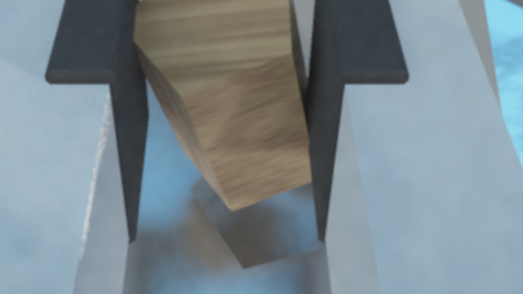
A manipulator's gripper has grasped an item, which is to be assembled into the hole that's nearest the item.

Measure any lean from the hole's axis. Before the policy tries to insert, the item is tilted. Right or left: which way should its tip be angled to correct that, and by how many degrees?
Left, 11 degrees
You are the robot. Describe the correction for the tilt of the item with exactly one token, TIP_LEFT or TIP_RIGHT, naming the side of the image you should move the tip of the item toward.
TIP_LEFT
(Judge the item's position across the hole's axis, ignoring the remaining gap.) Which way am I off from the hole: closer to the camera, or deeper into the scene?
Deeper into the scene.
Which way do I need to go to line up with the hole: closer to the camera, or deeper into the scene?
Closer to the camera.
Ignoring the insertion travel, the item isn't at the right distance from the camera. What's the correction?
Bring it closer to the camera.
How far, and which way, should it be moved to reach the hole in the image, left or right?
3.5 mm right
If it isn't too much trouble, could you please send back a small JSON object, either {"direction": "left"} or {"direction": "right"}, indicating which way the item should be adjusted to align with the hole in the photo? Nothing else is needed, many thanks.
{"direction": "right"}
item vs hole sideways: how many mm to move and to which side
3.5 mm, right
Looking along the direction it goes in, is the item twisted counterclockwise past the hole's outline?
Yes.
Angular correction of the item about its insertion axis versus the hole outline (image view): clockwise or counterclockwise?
clockwise
